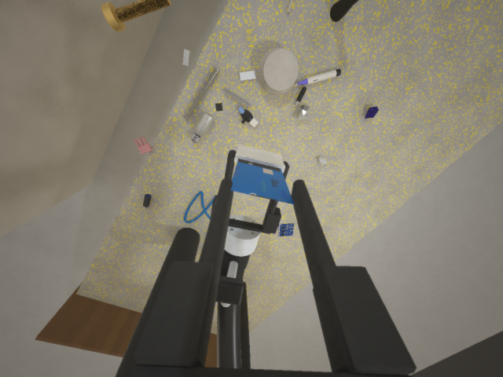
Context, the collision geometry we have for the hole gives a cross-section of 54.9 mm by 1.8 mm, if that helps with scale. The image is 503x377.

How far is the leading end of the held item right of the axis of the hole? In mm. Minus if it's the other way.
0
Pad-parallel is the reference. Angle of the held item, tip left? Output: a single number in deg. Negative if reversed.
0.0
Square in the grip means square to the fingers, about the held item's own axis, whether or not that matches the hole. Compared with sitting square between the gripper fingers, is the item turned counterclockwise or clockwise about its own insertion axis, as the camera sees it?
Clockwise
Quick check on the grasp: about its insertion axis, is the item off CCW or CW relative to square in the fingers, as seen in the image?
CW
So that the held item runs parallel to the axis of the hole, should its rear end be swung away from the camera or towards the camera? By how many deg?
0.0°
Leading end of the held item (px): [259, 164]
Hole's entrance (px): [259, 164]
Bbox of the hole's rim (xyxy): [238, 158, 281, 170]
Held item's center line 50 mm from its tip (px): [260, 179]
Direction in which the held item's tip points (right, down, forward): [0.03, -0.44, 0.90]
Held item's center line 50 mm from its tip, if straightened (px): [260, 179]
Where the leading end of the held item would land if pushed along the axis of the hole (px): [259, 164]
